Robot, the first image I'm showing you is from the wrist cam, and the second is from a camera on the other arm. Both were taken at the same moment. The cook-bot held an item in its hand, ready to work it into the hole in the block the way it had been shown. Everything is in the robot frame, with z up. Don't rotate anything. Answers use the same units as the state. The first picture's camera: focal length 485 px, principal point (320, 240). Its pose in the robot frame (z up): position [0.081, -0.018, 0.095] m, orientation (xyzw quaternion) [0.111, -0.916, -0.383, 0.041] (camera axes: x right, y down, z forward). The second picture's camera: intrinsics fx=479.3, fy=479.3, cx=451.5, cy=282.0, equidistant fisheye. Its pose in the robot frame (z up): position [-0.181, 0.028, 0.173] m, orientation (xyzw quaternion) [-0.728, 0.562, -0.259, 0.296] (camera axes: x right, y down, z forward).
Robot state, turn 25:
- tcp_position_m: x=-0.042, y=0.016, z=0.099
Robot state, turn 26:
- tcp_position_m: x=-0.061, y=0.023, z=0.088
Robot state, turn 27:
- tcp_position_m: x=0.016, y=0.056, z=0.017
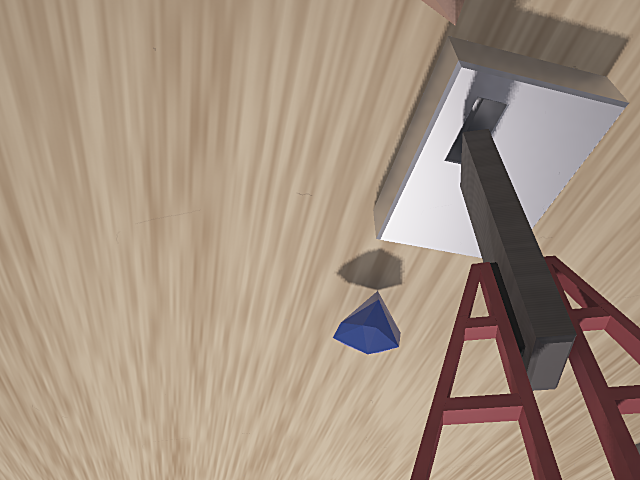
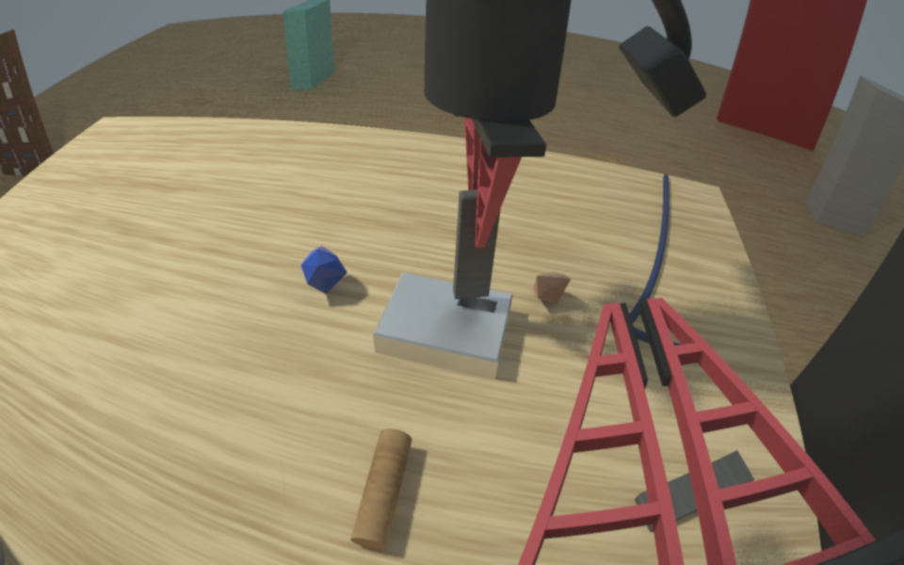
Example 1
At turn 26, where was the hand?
x=-0.061, y=0.023, z=0.088

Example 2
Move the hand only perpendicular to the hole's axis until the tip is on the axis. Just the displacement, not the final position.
x=0.000, y=-0.004, z=0.000

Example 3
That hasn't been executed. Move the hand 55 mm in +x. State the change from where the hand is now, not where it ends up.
x=0.055, y=0.000, z=0.000
